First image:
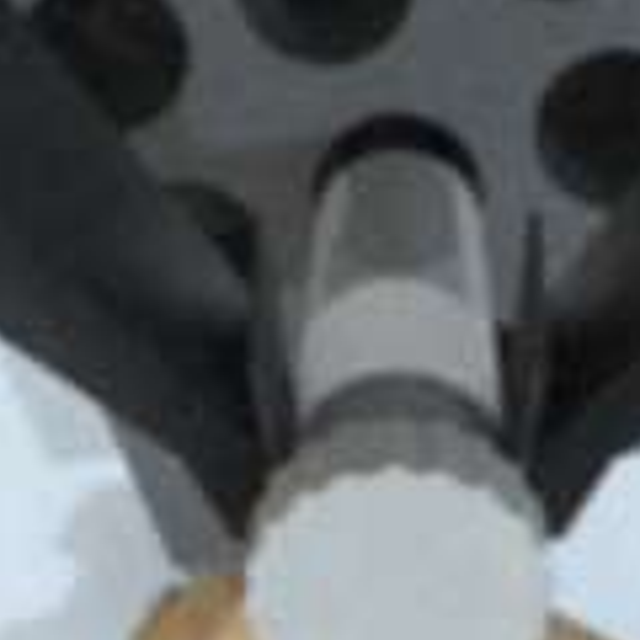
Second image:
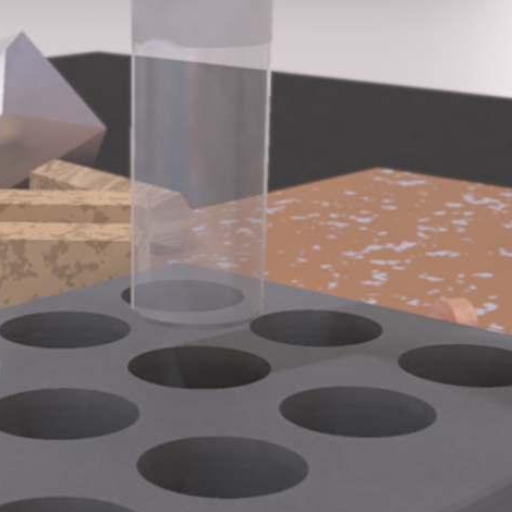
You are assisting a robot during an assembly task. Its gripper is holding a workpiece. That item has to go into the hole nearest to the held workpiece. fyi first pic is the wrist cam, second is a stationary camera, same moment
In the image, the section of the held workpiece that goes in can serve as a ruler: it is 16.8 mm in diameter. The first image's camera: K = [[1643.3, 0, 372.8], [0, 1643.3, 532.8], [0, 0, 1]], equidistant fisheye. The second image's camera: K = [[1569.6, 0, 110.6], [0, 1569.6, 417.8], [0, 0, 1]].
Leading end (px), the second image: (196, 313)
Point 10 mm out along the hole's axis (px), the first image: (397, 227)
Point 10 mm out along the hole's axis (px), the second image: (200, 291)
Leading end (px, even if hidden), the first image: (397, 224)
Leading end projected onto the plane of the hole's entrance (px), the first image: (397, 201)
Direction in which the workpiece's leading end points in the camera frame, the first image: [0.01, -0.53, 0.85]
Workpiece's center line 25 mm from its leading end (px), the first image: (397, 325)
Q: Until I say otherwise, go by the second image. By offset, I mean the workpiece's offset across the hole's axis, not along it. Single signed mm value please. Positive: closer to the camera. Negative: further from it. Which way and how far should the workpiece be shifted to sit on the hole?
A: 1
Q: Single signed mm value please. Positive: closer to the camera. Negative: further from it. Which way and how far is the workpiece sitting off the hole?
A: -1
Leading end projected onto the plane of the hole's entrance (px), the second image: (195, 364)
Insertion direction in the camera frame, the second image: [0.00, 0.94, 0.34]
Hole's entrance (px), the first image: (397, 193)
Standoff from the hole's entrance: 7 mm
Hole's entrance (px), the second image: (199, 366)
